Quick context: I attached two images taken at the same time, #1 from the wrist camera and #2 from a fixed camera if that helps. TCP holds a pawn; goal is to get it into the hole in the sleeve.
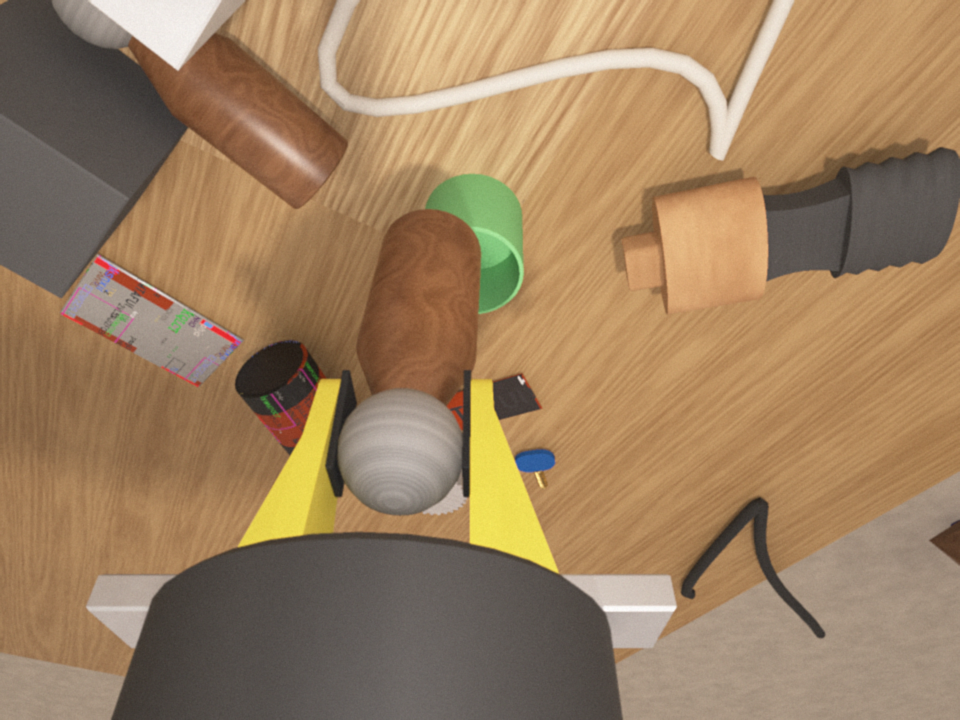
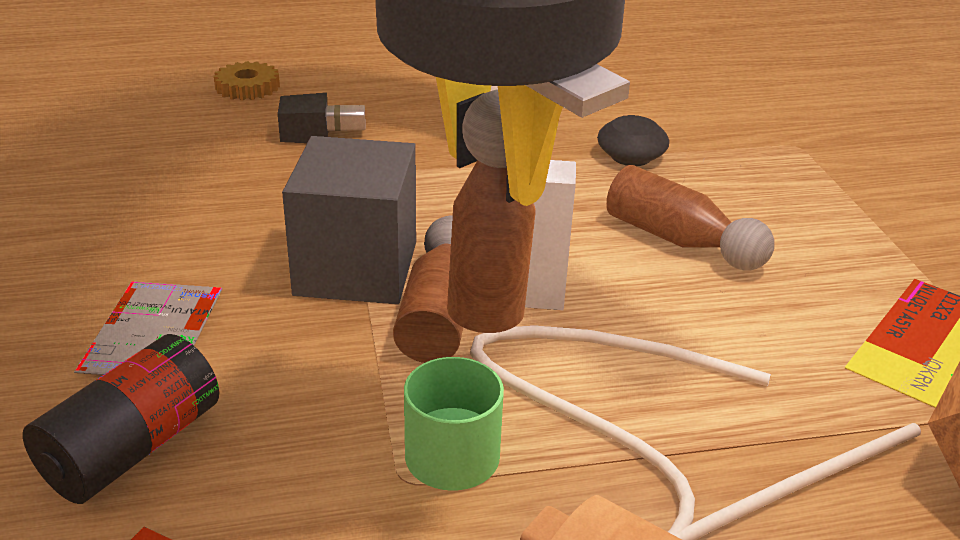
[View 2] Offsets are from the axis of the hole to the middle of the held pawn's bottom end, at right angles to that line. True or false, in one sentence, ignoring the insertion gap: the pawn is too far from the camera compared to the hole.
True, it is too far from the camera.
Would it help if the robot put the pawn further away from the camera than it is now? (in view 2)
No
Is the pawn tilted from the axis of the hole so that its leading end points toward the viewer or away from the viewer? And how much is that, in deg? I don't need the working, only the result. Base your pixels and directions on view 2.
Toward, 1 deg
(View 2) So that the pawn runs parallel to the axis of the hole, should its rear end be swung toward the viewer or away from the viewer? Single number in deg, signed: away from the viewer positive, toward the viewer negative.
-1
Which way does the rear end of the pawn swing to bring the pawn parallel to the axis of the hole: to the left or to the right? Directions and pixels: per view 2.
Left
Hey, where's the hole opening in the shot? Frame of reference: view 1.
(468, 273)
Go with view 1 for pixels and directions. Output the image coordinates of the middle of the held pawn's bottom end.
(431, 252)
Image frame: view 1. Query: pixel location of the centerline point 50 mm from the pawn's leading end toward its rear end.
(413, 374)
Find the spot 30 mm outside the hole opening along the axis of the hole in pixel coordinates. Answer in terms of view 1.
(463, 335)
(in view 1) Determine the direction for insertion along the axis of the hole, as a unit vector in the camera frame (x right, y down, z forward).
[0.04, -0.70, 0.71]
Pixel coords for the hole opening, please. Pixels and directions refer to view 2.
(453, 388)
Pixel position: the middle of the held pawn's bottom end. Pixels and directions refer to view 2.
(485, 310)
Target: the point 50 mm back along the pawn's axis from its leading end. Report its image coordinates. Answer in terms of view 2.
(496, 189)
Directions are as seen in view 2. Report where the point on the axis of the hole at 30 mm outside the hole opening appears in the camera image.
(455, 320)
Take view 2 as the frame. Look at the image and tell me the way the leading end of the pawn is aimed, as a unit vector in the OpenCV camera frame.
[-0.07, 0.83, 0.55]
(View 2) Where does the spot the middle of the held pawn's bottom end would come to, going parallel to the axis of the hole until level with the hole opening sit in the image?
(484, 351)
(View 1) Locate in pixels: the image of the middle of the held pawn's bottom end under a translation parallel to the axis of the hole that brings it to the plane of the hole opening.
(437, 215)
